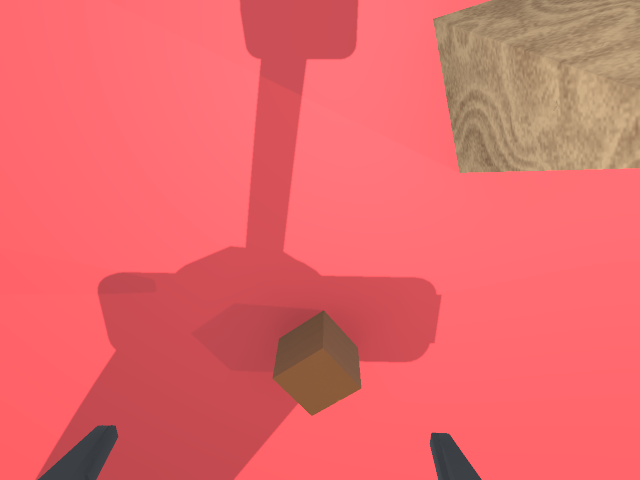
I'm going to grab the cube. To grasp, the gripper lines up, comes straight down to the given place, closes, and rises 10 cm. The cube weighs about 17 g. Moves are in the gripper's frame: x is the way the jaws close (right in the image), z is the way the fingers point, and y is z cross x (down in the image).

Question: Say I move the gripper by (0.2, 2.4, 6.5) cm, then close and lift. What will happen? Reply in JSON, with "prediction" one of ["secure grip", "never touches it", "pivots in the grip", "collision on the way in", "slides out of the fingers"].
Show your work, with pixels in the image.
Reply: Open fingertips: (192, 354) and (400, 358)
Their height above the table: 0.6 cm
Way in: clear.
The fingers overlap it by 2.0 cm from their tips.
Width at the pads: 3.4 cm
Once gripped, the pads press on it about 10° from head-on.
Weight: about 17 g
Center of mass: (317, 362), 0.4 cm horizontally from the middle of where it's gripped
The pads can hold that.
Answer: {"prediction": "secure grip"}

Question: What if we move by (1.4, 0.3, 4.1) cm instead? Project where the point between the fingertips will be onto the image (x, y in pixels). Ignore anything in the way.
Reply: (322, 353)

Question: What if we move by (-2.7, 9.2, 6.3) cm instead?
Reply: (242, 459)

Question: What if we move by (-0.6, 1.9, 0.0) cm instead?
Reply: (255, 475)

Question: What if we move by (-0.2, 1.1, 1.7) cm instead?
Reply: (274, 415)

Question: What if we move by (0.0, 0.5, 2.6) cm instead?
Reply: (281, 383)

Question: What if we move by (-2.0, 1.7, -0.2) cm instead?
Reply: (210, 477)

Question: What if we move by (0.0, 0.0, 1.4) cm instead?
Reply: (277, 400)
